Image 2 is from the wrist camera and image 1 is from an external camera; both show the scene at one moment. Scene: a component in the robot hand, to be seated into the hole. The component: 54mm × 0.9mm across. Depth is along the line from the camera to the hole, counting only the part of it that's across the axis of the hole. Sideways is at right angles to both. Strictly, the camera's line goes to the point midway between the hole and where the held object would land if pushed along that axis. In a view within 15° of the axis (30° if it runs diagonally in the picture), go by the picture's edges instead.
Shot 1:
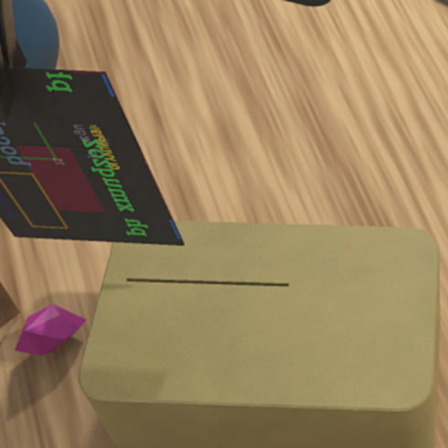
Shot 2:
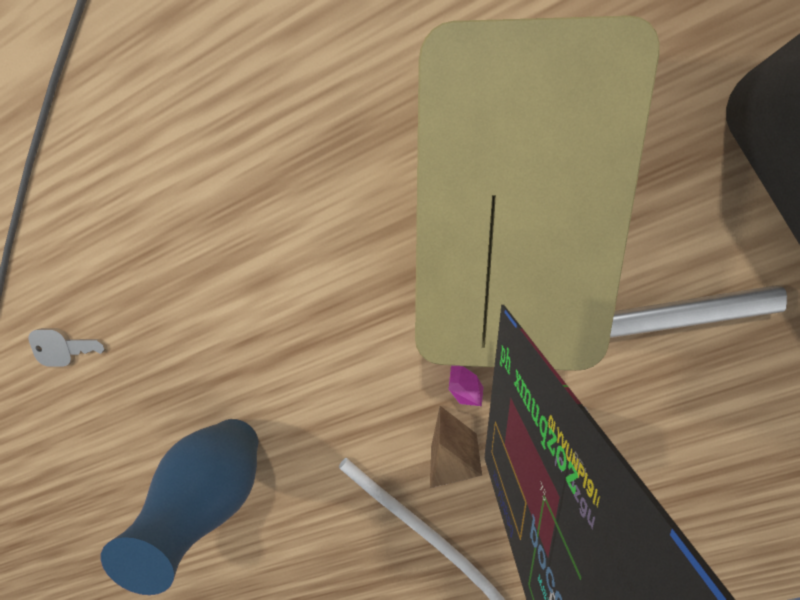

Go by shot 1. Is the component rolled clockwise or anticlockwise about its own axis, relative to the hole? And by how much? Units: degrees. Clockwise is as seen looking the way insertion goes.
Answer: 1° clockwise

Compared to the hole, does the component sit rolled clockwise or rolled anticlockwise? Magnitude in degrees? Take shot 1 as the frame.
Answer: 1° clockwise

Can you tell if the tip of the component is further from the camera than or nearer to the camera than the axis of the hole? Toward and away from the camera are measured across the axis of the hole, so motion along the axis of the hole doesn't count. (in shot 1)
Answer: further

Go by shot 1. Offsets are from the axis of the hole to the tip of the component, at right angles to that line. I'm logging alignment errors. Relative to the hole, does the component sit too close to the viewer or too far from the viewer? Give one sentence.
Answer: It sits too far from the viewer.

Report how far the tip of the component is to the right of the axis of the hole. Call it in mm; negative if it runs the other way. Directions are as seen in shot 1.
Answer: -26.3

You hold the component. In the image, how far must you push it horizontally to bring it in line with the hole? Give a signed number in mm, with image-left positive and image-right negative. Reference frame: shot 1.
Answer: -26.3 mm

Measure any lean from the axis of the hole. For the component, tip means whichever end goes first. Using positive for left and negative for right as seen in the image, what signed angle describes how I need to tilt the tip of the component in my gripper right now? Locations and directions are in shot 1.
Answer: 3°

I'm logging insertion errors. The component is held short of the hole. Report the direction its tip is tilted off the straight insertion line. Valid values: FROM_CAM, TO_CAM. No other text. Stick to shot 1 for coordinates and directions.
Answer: FROM_CAM

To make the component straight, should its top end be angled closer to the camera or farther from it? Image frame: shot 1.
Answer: It should be angled farther from the camera.
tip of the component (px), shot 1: [99, 240]
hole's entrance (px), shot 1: [207, 282]
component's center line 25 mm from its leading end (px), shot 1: [74, 199]
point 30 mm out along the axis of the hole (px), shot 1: [189, 229]
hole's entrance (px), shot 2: [488, 276]
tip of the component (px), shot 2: [493, 386]
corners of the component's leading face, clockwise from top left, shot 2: [500, 308], [503, 308], [487, 454], [484, 454]
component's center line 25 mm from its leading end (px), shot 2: [515, 436]
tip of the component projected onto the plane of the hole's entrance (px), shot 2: [485, 353]
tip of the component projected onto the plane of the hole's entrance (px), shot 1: [118, 281]

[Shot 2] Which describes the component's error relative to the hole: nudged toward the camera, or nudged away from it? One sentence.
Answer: It's nudged away from the camera.

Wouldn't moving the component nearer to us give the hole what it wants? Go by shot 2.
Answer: Yes
